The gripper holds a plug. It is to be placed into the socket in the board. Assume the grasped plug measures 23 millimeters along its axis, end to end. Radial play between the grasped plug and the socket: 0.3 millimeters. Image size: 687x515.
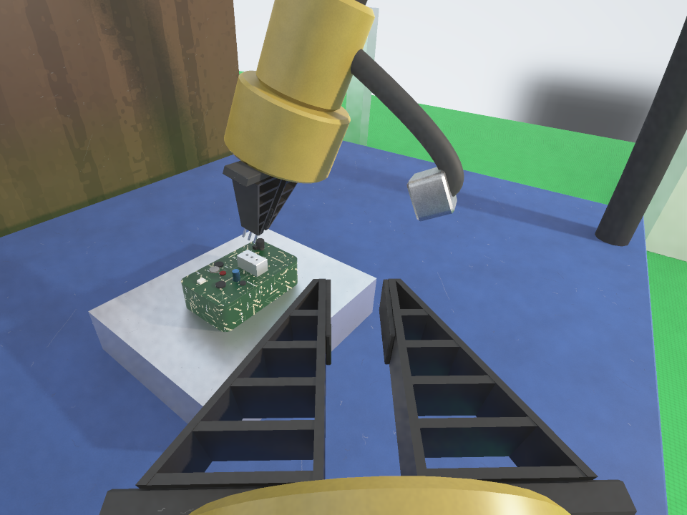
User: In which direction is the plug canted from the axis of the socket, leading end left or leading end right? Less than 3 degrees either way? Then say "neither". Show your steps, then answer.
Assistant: Leading end at (248, 239)
10 mm back along its center line: (252, 229)
If it were straight, that would be at (247, 228)
The difference has a component of 4.2 px right
At about 1.34 px/mm, that's 4.2 / 1.34 = 3.1 mm
Its tail end leans asin(3.1 / 10) = 18° that way, so its leading end points left
Answer: Left
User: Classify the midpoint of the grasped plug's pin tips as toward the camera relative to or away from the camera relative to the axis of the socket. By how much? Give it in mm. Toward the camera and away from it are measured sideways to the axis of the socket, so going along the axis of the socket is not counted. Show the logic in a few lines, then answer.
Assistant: Leading end at (248, 239), socket at (251, 257)
Gap along the axis ≈ 10.0 mm
Pushed straight in, it lands at (249, 250)
Its miss has a component of 6.5 px away from the camera
Scale that way ≈ 0.69 px/mm
Offset = 6.5 / 0.69 = 9.4 mm
Answer: Away, 9.4 mm
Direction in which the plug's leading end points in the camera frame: [-0.37, 0.78, 0.50]
